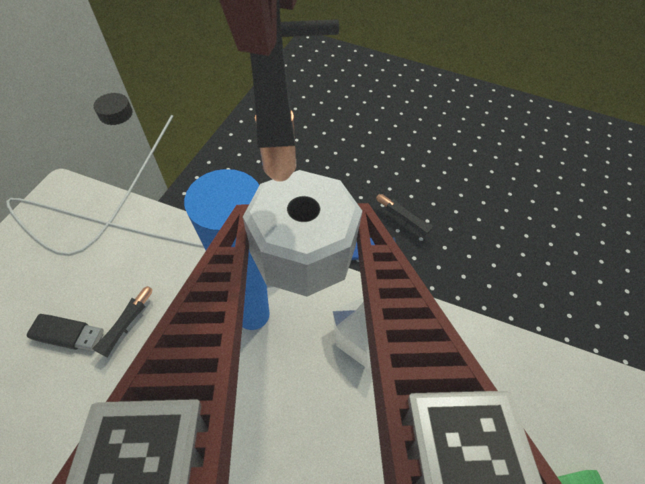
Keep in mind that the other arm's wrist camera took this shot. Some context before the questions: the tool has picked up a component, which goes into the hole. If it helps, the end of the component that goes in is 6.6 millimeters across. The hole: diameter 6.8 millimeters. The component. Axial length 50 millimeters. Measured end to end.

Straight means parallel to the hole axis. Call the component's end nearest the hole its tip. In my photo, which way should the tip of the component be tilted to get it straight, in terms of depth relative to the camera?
Toward the camera

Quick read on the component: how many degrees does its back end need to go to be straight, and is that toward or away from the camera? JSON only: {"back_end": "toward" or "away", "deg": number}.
{"back_end": "away", "deg": 2}

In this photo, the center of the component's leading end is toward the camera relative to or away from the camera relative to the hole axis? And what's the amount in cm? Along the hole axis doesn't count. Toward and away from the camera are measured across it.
0.19 cm away

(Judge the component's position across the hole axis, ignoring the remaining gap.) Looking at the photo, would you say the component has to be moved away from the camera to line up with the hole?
No

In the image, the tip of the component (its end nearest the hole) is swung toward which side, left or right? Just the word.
right
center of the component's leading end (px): [280, 173]
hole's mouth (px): [303, 208]
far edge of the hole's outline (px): [303, 196]
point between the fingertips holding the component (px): [270, 23]
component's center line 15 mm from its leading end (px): [274, 115]
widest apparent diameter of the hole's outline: 31 px
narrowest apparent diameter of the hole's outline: 24 px
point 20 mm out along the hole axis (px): [303, 139]
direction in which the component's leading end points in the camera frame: [-0.01, 0.53, 0.85]
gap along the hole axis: 0.93 cm
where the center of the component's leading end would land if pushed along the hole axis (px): [282, 202]
